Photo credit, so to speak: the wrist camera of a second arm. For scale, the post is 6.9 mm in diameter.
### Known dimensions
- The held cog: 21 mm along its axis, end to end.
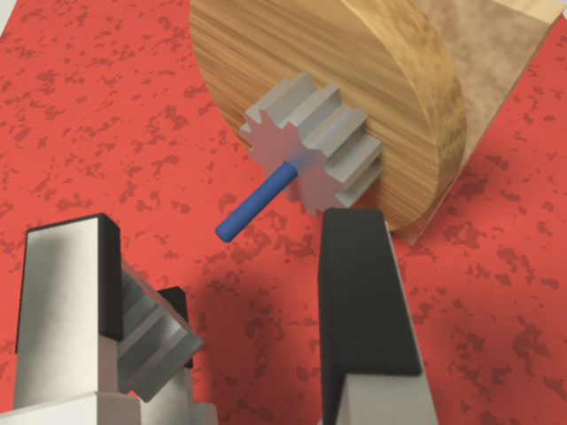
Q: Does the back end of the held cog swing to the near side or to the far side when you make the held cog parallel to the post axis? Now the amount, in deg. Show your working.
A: If it were straight, the held cog would be seen about 92° from end-on
It's seen about 93° from end-on
Its back end leans 93 - 92 = 1° to the far side, so its leading end points to the near side
=> near side, 1°

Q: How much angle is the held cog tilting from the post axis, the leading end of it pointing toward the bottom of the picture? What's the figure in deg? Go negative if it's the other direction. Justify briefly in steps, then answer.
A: Leading end at [147, 286]
10 mm back along its center line: [121, 310]
If it were straight, that would be at [121, 310]
The difference has a component of 0.3 px toward the top of the picture
At about 3.3 px/mm, that's 0.3 / 3.3 = 0.1 mm
Its back end leans asin(0.1 / 10) = 1° that way, so its leading end points toward the bottom of the picture
=> 1

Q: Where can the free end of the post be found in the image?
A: [220, 237]

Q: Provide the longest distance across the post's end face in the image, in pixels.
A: 15 px

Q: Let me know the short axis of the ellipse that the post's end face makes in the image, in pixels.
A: 3 px

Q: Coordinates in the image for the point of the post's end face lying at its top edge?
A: [215, 232]

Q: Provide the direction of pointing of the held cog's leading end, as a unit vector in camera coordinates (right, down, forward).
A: [0.67, -0.67, 0.31]

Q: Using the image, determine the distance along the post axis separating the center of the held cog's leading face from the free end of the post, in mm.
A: 26.7 mm

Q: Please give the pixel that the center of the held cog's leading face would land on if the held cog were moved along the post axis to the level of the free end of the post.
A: [209, 227]

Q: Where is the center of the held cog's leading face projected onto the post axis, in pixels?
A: [158, 297]
